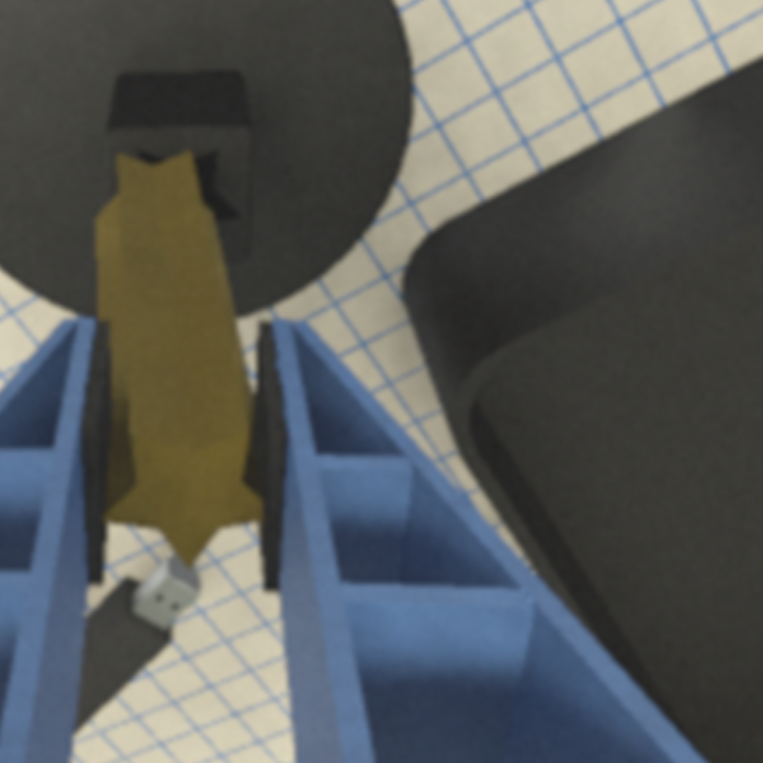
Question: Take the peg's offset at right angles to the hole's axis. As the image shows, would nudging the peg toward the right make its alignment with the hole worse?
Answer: No

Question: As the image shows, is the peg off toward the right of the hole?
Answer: No

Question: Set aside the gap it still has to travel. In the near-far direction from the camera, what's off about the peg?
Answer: It's too near the camera.

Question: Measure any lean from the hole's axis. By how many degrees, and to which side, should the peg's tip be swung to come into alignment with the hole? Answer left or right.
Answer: 4.1 degrees, right

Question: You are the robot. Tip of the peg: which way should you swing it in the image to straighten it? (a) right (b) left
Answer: a

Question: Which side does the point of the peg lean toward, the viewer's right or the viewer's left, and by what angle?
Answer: The viewer's left, 4.1°
